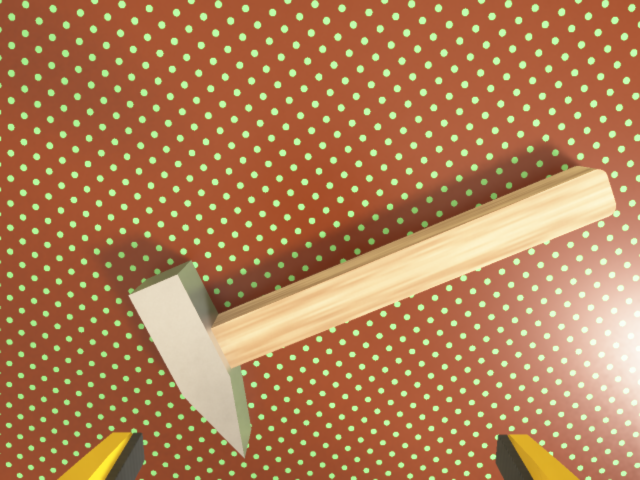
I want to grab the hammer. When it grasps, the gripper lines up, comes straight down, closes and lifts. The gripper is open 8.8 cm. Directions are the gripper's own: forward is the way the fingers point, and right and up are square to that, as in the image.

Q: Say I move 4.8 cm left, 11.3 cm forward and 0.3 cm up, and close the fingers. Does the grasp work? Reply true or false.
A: false

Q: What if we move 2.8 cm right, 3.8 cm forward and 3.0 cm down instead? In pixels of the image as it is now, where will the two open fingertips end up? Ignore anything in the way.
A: (272, 455) and (533, 457)
